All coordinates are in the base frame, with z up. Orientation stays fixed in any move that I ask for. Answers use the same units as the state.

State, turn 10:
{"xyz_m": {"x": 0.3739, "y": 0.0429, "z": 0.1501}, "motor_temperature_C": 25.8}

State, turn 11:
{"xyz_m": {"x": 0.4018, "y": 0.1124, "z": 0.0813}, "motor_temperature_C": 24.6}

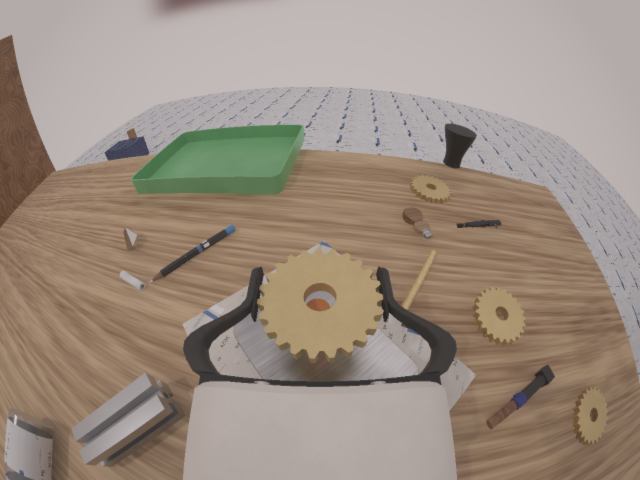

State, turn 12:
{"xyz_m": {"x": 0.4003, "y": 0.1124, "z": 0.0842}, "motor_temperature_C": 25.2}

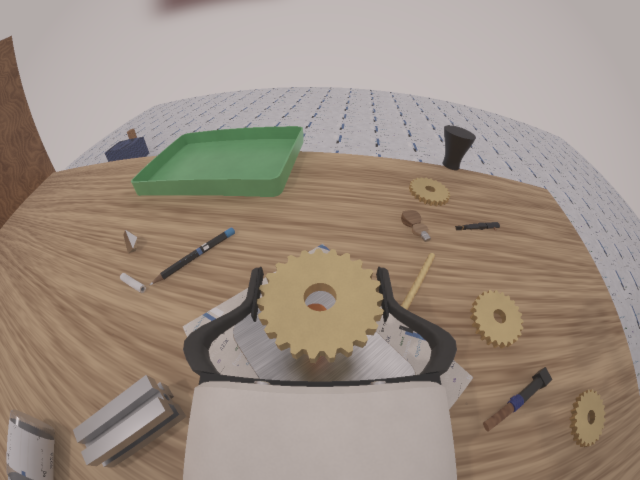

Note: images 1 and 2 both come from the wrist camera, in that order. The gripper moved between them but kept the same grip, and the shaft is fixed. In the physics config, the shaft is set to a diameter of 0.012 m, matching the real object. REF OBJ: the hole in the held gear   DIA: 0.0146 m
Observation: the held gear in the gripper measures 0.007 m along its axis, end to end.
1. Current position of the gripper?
{"x": 0.4003, "y": 0.1124, "z": 0.0842}
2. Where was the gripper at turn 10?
{"x": 0.3739, "y": 0.0429, "z": 0.1501}
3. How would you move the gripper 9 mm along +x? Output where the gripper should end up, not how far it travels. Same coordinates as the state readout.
{"x": 0.4093, "y": 0.1124, "z": 0.0842}
